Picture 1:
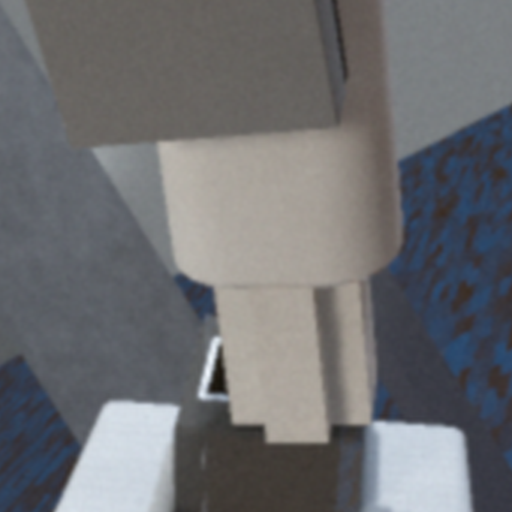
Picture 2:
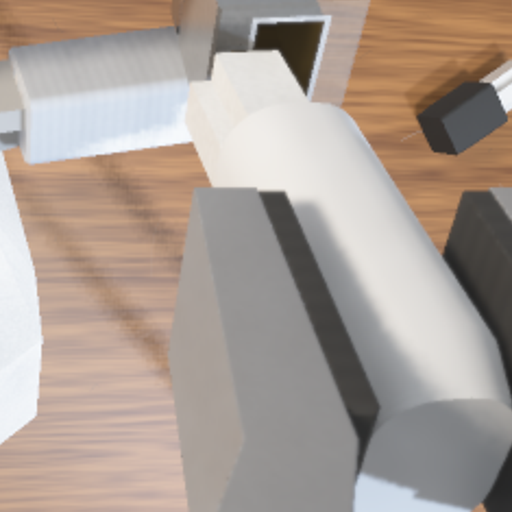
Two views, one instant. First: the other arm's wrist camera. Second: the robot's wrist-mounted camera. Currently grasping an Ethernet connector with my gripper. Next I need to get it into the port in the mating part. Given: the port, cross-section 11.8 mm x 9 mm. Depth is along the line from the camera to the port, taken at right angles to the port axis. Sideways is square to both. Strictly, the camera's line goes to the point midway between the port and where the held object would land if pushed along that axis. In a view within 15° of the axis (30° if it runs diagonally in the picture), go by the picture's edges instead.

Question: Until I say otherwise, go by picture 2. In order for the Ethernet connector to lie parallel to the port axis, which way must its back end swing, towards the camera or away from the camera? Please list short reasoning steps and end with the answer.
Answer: Leading end at (237, 98)
50 mm back along its center line: (421, 453)
If it were straight, that would be at (354, 506)
The difference has a component of 30.1 px towards the camera
At about 6.75 px/mm, that's 30.1 / 6.75 = 4.5 mm
Its back end leans asin(4.5 / 50) = 5° that way, so its leading end points away from the camera
Answer: away
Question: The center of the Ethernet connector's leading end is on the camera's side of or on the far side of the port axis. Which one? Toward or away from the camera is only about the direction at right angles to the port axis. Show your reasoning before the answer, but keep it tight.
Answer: Picture 2: leading end at (237, 98), port at (281, 68)
Picture 1: leading end at (307, 400), port at (277, 372)
Let g be the gap along the axis, d the offset away from picture 2's camera, and s the offset to the right in picture 2
s ≈ -5.2 mm
In picture 2 it looks 1.5 mm out along the axis: 0.65 g + 0.76 d + 0.02 s = 1.5
In picture 1 it looks 2.6 mm across the axis (right is positive): 0.96 d - 0.28 s = 2.6
Solving: g = 1.1 mm, d = 1.2 mm
Answer: far side
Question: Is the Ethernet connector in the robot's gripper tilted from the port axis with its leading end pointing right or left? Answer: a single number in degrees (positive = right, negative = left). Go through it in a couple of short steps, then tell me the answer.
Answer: Leading end at (237, 98)
50 mm back along its center line: (421, 453)
If it were straight, that would be at (354, 506)
The difference has a component of 79.9 px right
At about 13.84 px/mm, that's 79.9 / 13.84 = 5.8 mm
Its back end leans asin(5.8 / 50) = 7° that way, so its leading end points left
Answer: -7
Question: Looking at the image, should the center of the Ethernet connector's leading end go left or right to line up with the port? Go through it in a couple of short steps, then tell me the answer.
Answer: Leading end at (237, 98), port at (281, 68)
Gap along the axis ≈ 1.1 mm
Pushed straight in, it lands at (235, 92)
Its miss has a component of 51.0 px left
Scale that way ≈ 9.8 px/mm
Offset = 51.0 / 9.8 = 5.2 mm
Answer: right
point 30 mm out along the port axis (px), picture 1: (284, 70)
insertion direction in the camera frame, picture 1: [-0.04, 0.92, 0.39]
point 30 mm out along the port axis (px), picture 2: (351, 277)
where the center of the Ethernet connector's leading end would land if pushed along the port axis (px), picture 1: (306, 410)
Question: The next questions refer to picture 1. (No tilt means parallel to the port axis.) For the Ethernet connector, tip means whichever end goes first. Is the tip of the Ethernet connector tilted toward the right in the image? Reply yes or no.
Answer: yes
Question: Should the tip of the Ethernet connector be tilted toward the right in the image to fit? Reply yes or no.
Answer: no
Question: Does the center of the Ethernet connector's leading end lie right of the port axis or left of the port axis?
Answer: right
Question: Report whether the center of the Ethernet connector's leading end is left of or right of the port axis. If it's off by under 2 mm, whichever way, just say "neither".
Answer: right
